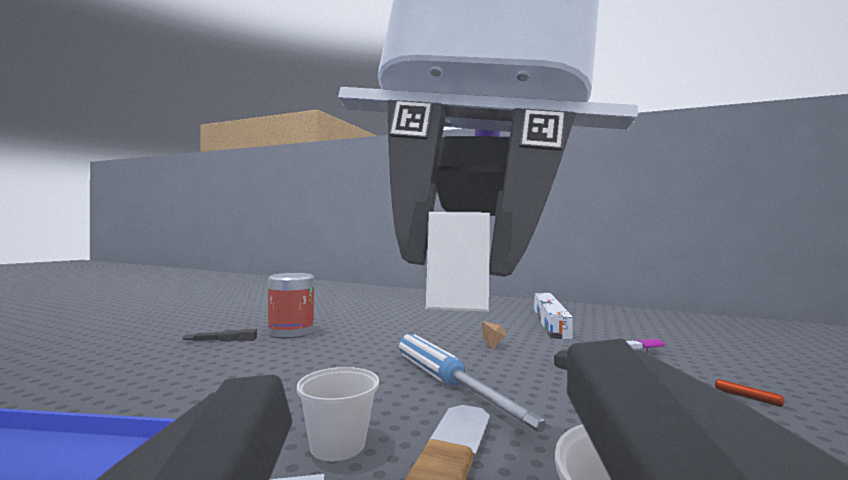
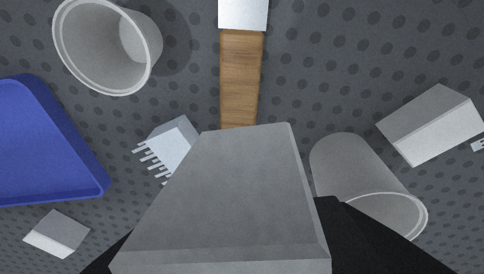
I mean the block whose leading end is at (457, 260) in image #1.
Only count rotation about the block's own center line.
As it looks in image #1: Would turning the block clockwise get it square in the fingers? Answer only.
Yes
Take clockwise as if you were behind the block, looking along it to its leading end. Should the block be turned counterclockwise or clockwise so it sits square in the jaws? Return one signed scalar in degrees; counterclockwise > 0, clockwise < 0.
+7
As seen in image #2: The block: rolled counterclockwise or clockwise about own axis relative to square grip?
Clockwise
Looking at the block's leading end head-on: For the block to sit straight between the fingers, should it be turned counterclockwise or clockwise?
Clockwise
